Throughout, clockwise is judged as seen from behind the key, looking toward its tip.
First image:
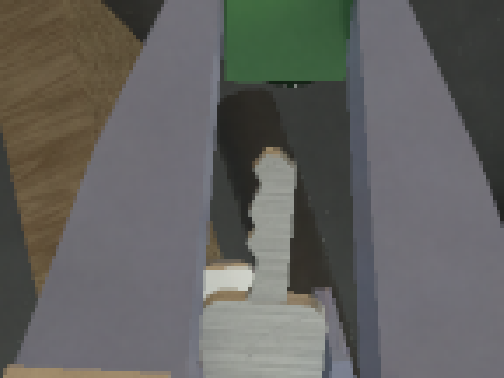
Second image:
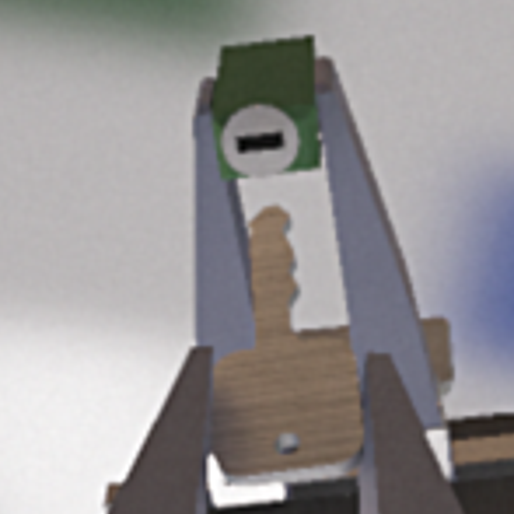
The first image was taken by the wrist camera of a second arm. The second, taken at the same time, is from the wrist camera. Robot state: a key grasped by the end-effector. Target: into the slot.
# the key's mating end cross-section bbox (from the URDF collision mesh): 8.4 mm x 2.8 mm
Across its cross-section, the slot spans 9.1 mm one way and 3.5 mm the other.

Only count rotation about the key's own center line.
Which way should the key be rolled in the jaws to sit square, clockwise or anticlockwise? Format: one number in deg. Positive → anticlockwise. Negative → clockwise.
-12
